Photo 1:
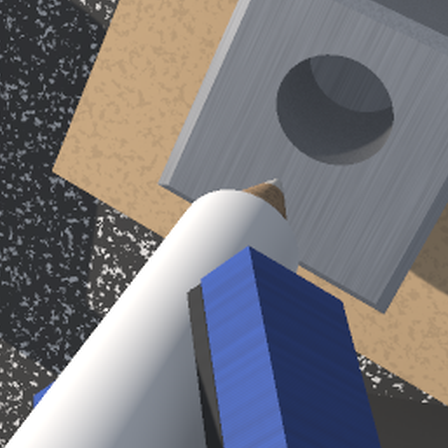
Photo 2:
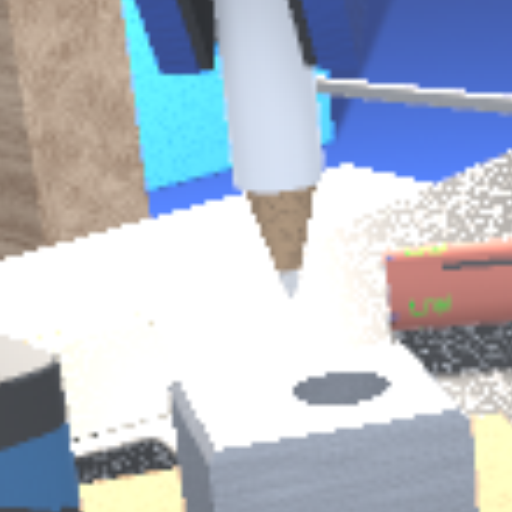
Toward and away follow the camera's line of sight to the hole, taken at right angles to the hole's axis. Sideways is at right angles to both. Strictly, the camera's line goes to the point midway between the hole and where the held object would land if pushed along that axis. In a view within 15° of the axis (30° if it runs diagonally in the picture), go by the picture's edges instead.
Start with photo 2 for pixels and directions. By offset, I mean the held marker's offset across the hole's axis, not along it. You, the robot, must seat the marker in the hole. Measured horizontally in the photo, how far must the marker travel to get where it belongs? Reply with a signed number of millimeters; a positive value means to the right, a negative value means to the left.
+6.3 mm

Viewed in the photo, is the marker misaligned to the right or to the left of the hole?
Left
